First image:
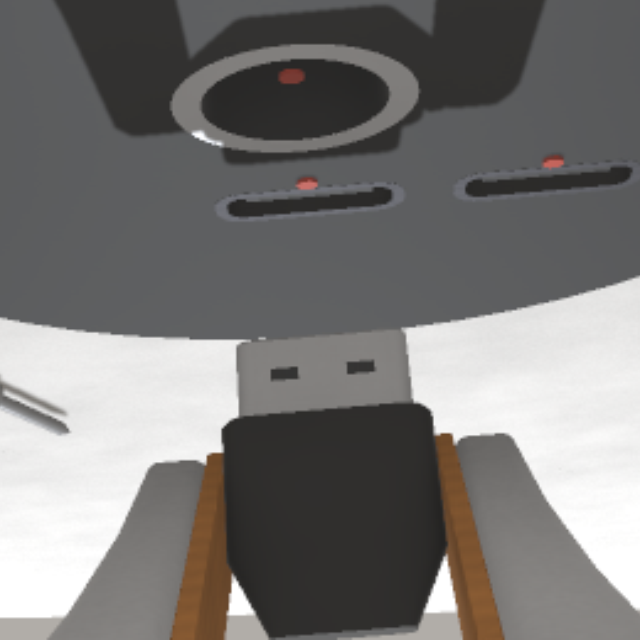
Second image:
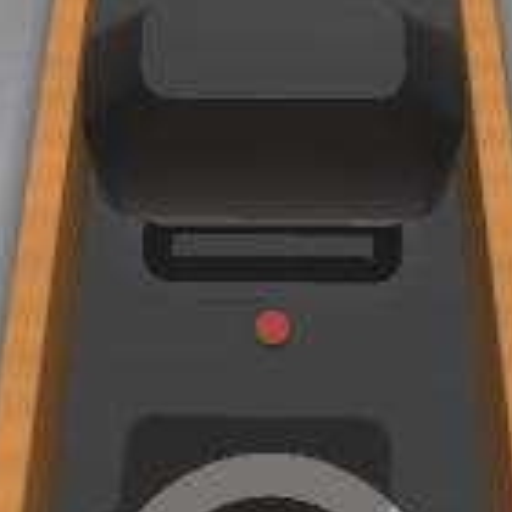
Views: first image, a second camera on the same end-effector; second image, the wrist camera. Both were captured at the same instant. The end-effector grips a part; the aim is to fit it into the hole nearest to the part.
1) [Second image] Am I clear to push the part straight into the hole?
Yes. It's lined up and straight, so push it straight in.
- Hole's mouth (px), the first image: (310, 202)
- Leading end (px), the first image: (320, 340)
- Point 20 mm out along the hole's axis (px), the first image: (326, 413)
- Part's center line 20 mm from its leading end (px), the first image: (339, 576)
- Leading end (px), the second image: (273, 187)
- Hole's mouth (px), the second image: (272, 242)
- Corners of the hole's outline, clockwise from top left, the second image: (144, 201), (401, 204), (403, 283), (141, 281)
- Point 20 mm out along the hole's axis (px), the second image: (273, 152)
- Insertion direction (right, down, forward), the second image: [0.01, 0.45, 0.89]
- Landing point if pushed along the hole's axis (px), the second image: (272, 244)
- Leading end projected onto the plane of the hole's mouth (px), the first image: (310, 201)
